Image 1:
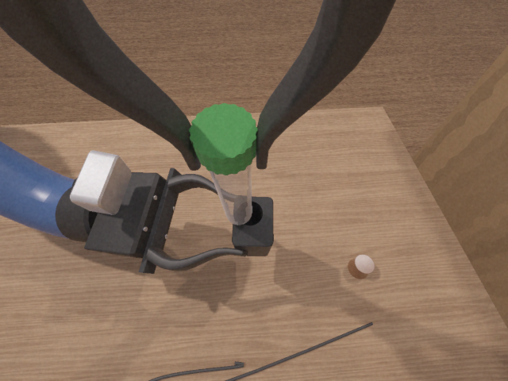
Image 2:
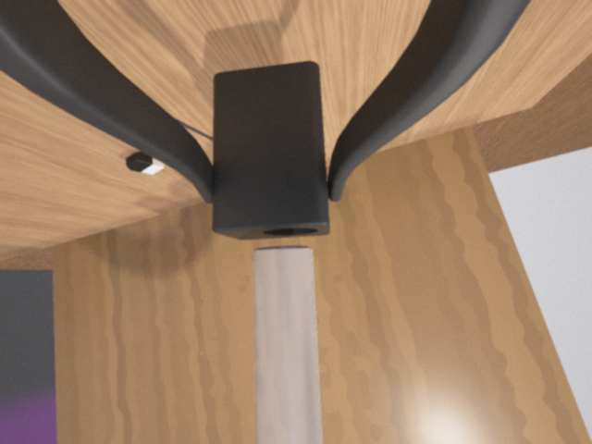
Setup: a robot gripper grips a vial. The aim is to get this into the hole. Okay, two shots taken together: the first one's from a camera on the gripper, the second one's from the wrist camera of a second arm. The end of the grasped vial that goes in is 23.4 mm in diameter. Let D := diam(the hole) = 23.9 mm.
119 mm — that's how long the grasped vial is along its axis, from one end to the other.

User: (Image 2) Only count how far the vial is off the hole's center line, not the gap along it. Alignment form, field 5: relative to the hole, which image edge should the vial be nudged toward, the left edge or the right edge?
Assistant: Right edge
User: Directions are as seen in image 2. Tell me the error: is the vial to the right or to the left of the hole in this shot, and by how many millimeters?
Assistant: To the left, 3.5 millimeters
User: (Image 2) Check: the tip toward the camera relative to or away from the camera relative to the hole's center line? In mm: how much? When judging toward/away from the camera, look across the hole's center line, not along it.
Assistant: toward, 9.5 mm
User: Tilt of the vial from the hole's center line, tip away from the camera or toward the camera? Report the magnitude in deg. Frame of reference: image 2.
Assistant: 0°
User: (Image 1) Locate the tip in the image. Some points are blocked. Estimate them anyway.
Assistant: x=238, y=212
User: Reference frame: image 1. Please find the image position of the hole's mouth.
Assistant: x=250, y=213
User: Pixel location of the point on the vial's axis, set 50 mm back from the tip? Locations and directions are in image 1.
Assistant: x=234, y=191
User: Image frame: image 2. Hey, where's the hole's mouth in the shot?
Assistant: x=290, y=232
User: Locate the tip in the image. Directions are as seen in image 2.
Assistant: x=282, y=248
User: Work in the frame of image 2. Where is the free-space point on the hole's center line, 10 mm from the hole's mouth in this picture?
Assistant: x=291, y=255
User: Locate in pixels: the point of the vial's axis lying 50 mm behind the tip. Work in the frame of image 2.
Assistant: x=287, y=386
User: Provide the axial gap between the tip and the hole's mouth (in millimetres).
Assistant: 7.5 mm
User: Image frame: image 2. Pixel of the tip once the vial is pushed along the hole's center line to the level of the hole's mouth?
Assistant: x=282, y=229
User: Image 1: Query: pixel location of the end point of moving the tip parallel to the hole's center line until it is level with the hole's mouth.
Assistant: x=239, y=214
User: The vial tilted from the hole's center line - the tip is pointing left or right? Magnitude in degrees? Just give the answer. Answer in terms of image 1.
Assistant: 0°
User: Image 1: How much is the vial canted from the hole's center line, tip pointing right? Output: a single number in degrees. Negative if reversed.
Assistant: 0
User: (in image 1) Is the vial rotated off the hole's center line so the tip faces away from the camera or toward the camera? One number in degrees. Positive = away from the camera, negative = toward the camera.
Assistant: 0
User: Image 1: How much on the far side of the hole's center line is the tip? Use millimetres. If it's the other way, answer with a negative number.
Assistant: -0.6
